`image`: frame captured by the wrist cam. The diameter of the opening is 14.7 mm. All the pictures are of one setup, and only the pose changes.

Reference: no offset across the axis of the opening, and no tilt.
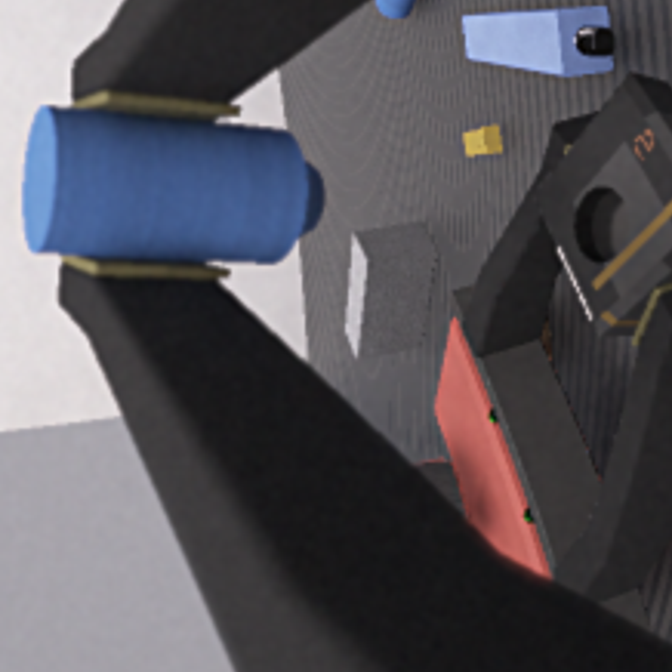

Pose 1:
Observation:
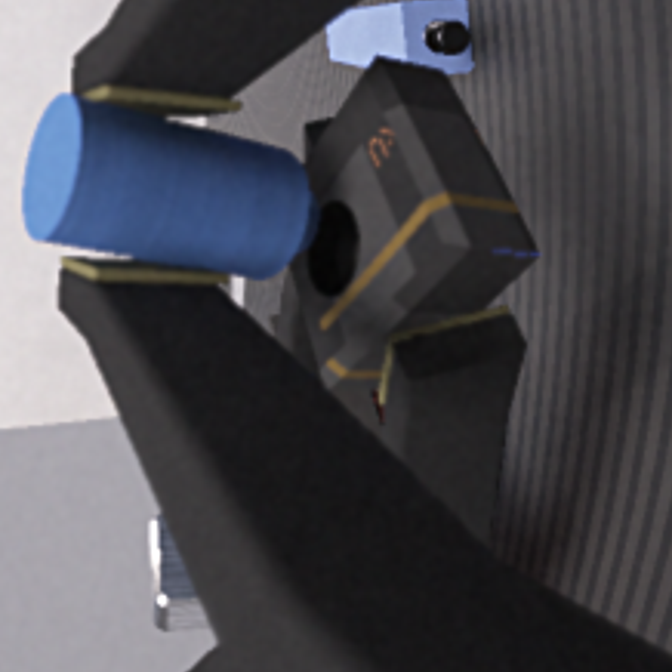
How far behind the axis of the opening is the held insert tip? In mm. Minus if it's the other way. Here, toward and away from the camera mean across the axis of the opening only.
4.7
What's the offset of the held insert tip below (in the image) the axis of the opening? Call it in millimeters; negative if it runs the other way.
-3.7
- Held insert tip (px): (298, 220)

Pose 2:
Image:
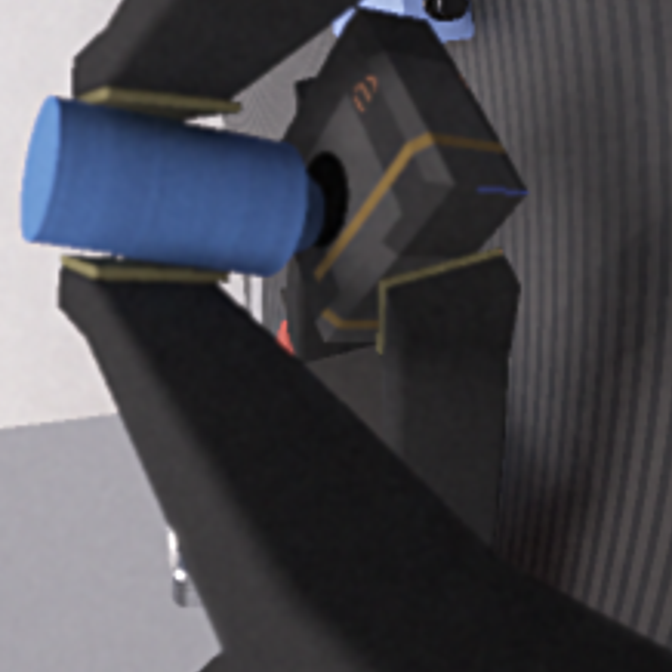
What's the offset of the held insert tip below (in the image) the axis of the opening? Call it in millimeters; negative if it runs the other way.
2.6
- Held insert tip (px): (306, 215)

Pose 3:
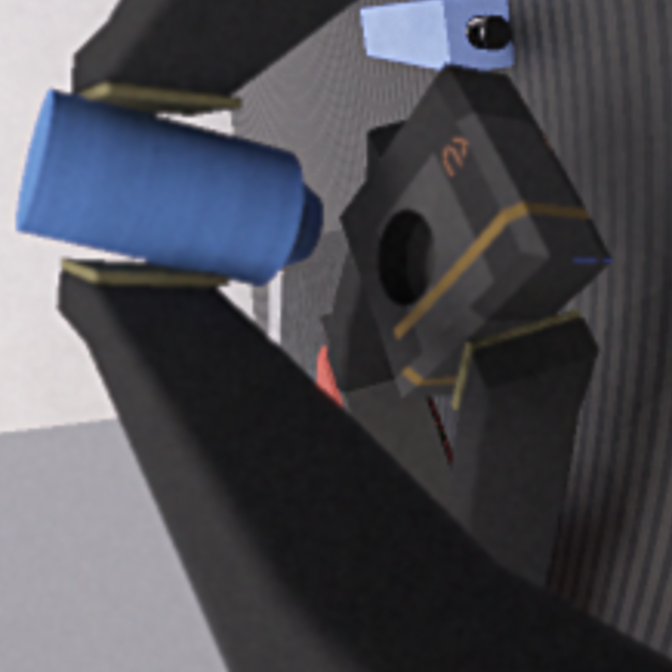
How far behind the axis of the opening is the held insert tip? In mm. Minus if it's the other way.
3.8
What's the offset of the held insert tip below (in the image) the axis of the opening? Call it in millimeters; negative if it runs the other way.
-3.6
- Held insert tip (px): (307, 227)

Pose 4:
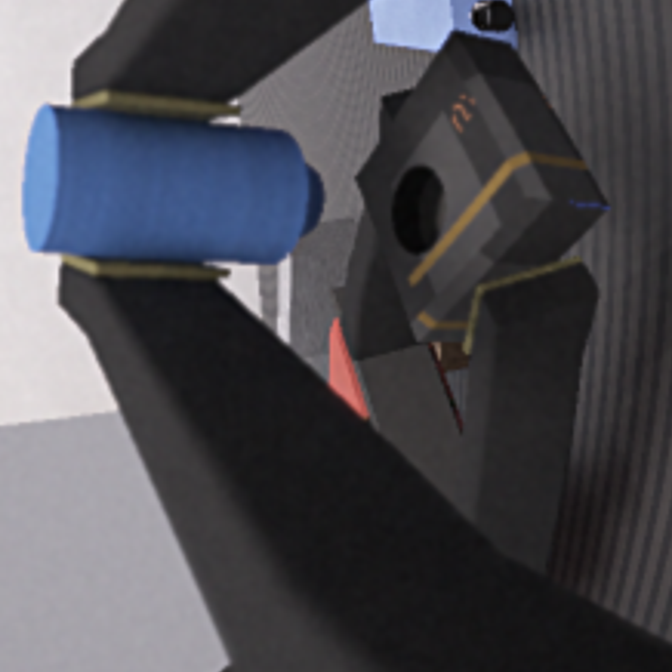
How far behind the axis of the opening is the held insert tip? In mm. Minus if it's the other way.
-0.5
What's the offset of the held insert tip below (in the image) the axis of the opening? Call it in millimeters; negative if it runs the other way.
0.0
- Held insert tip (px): (307, 200)

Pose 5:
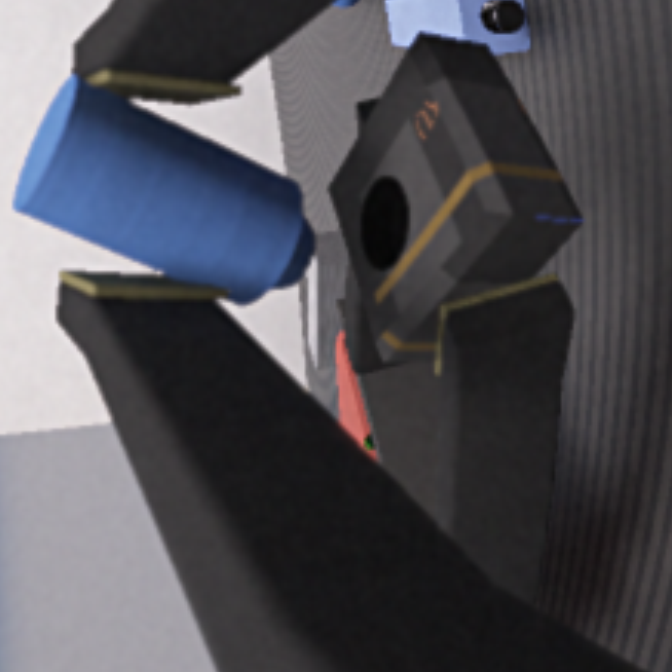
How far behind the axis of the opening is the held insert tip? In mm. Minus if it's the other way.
1.2
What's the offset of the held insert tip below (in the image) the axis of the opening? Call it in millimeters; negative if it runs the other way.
5.9
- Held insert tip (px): (296, 256)

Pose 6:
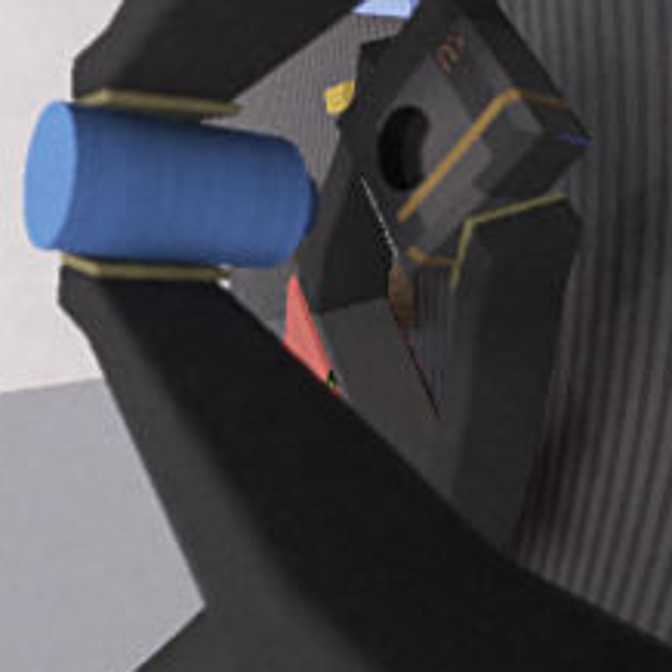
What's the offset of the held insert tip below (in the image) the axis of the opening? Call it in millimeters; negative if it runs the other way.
11.0
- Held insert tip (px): (300, 206)
